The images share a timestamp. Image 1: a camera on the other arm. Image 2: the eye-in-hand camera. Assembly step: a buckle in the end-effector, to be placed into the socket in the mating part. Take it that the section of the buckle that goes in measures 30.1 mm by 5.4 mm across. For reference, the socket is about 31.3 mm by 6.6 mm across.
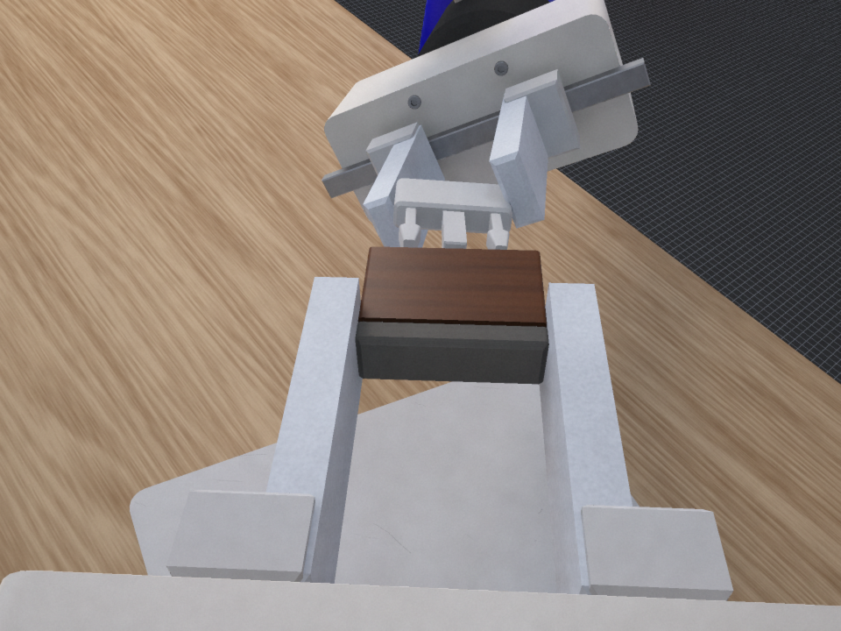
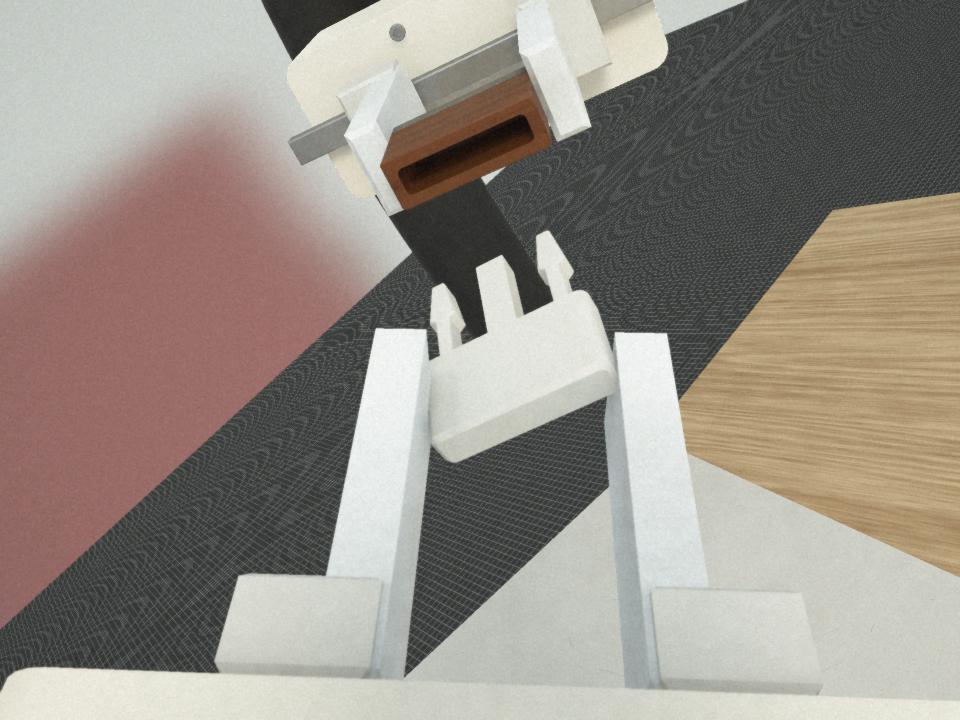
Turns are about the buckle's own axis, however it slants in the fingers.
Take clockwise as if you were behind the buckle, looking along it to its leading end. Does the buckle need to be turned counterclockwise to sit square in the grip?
No
